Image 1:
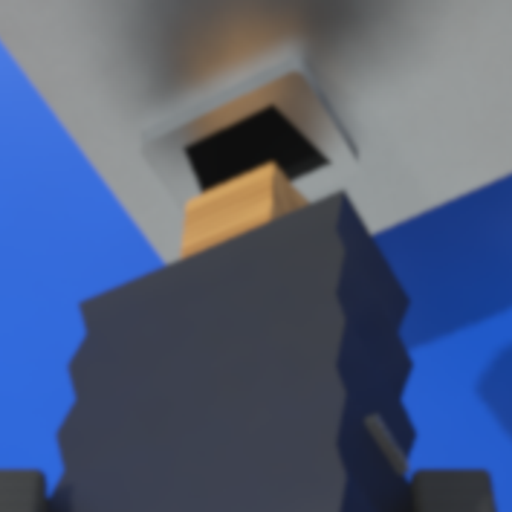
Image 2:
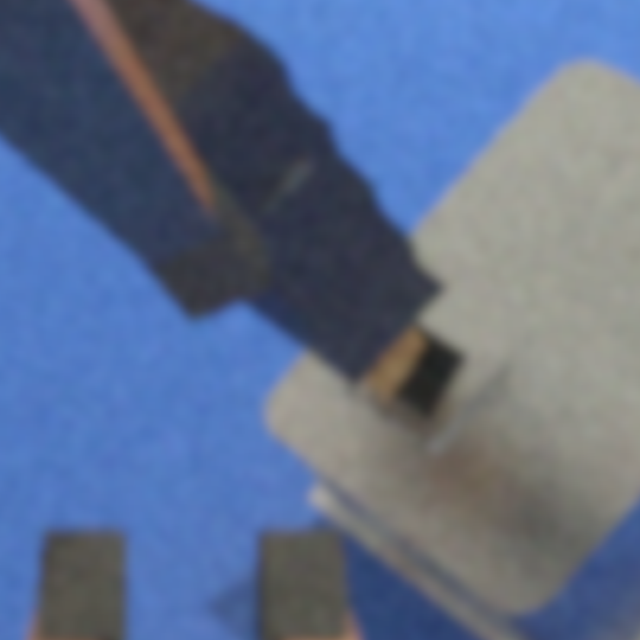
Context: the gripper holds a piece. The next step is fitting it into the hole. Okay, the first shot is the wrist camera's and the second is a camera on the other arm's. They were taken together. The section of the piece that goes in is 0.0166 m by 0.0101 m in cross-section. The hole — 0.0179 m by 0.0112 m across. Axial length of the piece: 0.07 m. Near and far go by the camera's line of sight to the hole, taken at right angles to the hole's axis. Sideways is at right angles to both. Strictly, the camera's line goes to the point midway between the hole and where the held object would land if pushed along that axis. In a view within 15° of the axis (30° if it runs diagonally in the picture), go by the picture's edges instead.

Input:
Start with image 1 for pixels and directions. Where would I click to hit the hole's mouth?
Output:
(249, 159)

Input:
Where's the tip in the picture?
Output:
(249, 210)

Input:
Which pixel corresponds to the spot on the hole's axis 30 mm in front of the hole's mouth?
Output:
(240, 306)

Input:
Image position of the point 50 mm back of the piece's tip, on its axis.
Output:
(232, 489)

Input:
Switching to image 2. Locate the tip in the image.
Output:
(374, 349)

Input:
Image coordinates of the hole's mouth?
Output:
(412, 363)

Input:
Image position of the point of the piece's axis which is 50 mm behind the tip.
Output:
(203, 137)

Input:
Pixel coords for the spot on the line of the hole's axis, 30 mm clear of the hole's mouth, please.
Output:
(322, 247)

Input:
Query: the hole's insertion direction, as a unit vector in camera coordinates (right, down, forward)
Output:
[0.48, 0.41, 0.77]

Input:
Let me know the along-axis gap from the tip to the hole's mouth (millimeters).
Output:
7 mm

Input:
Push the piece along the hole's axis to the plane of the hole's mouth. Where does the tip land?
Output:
(393, 374)

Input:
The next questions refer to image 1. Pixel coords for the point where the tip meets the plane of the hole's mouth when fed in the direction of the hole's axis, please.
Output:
(250, 179)

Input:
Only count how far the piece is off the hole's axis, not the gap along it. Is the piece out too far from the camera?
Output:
Yes

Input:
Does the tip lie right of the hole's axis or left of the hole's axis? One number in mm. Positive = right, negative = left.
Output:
0

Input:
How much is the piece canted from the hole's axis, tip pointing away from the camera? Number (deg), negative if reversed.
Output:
0

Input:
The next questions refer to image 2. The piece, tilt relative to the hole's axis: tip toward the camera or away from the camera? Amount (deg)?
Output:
0 deg
